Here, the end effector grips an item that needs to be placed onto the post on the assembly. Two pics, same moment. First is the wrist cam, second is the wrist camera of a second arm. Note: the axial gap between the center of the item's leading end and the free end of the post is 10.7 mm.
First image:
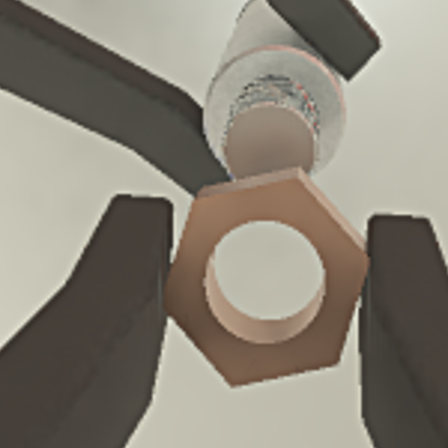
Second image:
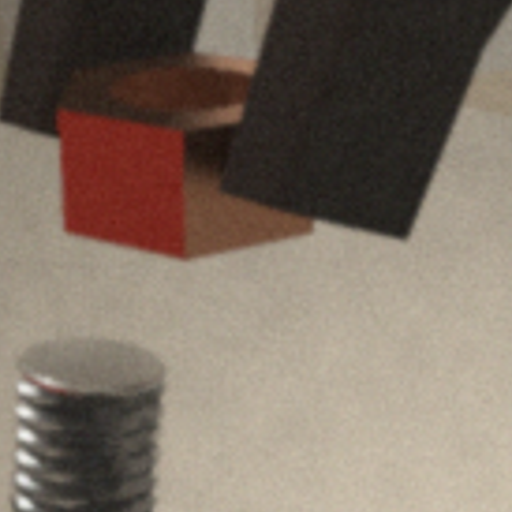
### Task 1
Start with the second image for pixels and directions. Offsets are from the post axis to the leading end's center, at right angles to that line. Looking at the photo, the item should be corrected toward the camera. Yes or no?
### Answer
Yes

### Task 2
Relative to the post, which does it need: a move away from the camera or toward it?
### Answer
toward

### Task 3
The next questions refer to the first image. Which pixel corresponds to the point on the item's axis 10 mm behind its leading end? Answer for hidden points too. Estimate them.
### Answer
[264, 281]

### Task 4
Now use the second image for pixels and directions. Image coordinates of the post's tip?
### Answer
[92, 361]

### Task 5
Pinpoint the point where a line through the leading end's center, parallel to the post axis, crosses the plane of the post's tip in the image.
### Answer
[180, 336]

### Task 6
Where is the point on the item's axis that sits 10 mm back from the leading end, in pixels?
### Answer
[187, 90]

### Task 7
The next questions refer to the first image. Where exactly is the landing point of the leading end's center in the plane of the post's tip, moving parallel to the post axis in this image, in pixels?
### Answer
[272, 233]

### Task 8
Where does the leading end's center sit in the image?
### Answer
[269, 263]

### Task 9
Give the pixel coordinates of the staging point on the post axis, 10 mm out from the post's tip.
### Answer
[267, 171]

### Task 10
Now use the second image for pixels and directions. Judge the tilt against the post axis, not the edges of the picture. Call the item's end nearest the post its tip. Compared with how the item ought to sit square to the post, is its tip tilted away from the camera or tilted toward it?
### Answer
Away from the camera

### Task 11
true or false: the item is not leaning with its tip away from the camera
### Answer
false

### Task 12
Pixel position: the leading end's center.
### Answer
[189, 210]

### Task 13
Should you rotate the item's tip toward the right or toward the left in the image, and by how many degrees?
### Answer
Toward the left, 5°

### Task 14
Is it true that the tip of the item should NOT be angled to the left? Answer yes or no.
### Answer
no

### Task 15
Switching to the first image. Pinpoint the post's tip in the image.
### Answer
[270, 150]

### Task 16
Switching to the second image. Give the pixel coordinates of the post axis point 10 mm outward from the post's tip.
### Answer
[99, 237]
